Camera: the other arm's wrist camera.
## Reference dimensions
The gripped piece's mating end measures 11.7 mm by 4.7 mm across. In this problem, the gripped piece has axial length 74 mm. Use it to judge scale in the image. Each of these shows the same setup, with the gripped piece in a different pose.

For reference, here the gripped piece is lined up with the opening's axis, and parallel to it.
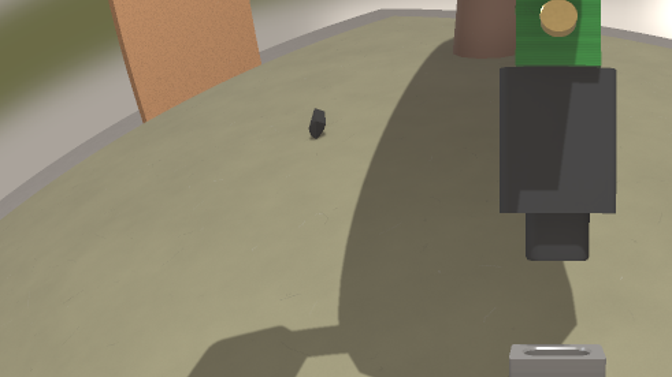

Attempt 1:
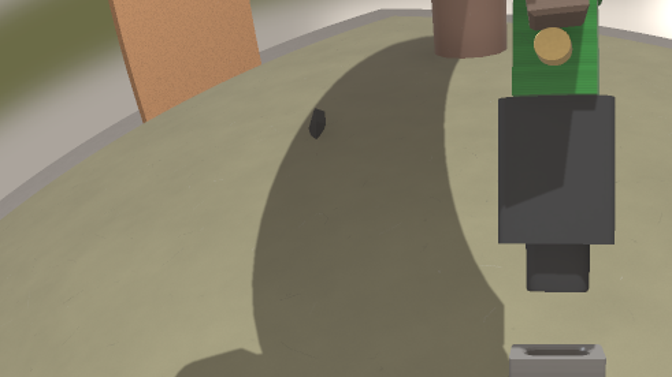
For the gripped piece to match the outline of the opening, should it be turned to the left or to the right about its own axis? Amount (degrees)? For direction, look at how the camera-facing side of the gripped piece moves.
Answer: 7 degrees right
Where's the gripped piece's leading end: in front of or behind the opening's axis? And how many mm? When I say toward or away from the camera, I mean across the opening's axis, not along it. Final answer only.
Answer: 2 mm in front

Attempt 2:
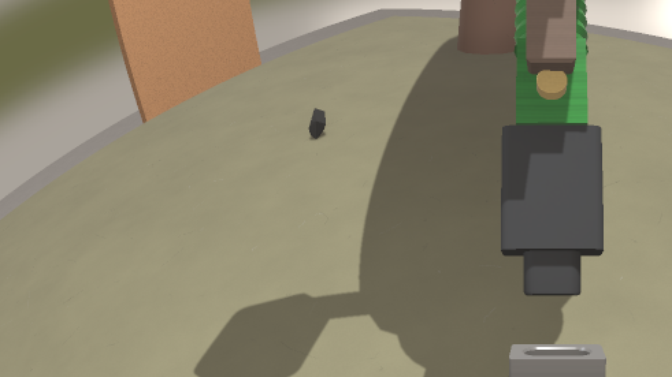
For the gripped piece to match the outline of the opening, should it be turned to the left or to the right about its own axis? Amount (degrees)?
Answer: 0 degrees
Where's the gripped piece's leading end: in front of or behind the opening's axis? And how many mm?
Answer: 9 mm behind

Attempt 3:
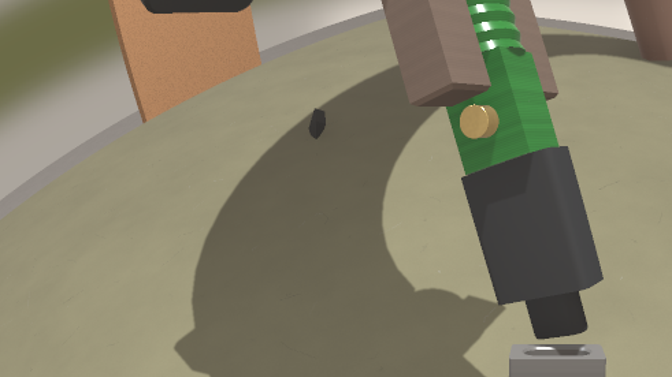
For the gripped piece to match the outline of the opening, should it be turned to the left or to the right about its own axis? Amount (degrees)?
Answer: 29 degrees right
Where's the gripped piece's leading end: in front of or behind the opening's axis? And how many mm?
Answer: 5 mm behind

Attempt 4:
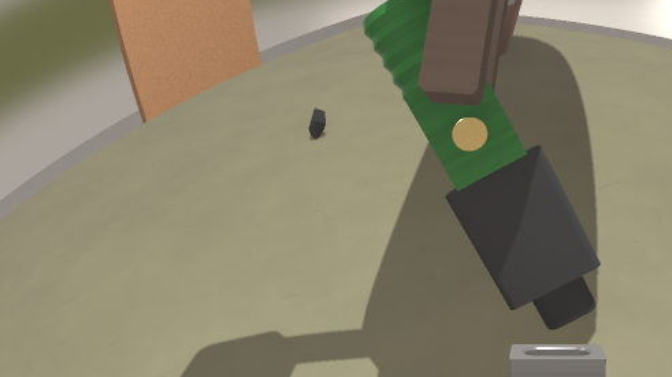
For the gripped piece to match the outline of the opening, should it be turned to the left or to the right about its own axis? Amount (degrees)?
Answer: 3 degrees left
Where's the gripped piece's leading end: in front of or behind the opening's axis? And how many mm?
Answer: 13 mm behind

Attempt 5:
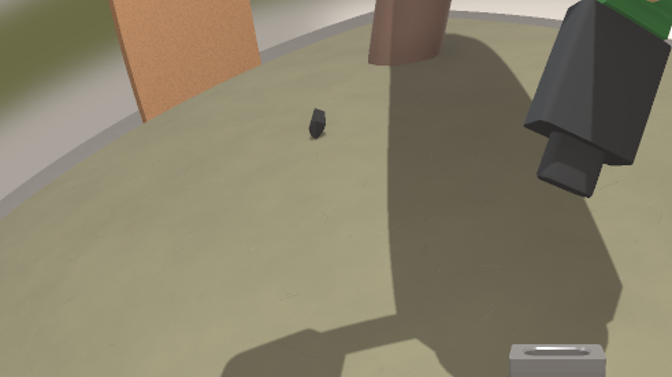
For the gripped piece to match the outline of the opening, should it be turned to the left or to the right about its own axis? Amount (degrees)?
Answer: 25 degrees left
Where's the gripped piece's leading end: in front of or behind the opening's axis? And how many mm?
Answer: 1 mm behind

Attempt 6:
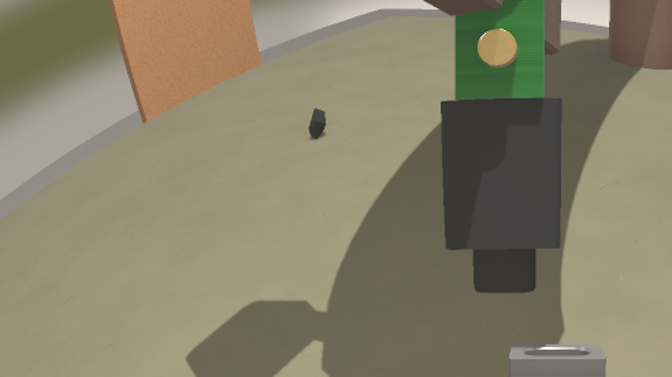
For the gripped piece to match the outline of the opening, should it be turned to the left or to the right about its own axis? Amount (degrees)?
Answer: 1 degree right
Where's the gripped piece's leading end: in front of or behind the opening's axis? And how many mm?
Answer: 1 mm behind

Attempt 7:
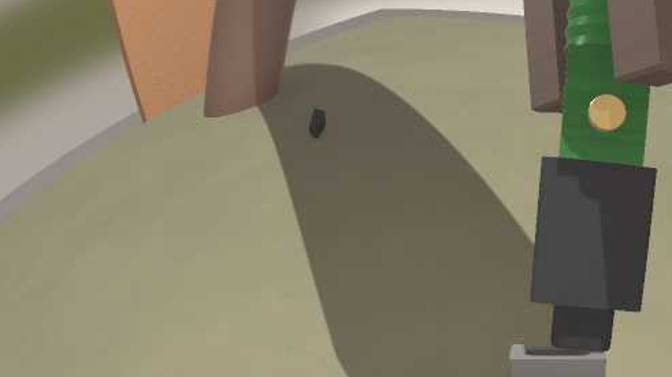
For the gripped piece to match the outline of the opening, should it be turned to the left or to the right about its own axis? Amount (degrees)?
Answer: 1 degree right
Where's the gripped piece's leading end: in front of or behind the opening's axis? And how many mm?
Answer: 1 mm behind
